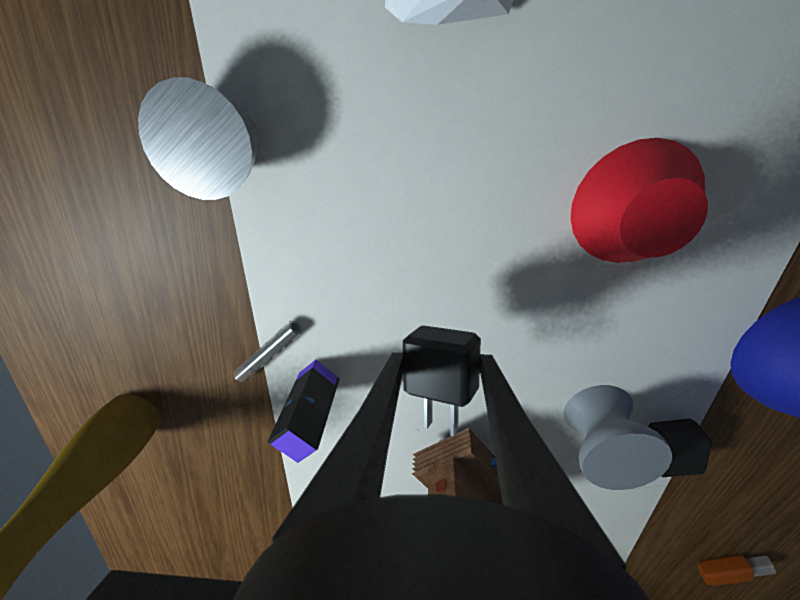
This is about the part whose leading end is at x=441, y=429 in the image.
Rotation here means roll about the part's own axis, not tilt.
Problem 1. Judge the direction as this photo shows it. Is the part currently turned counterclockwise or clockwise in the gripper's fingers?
clockwise
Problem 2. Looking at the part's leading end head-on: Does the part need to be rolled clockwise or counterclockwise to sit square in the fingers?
clockwise
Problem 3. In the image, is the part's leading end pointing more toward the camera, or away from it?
away
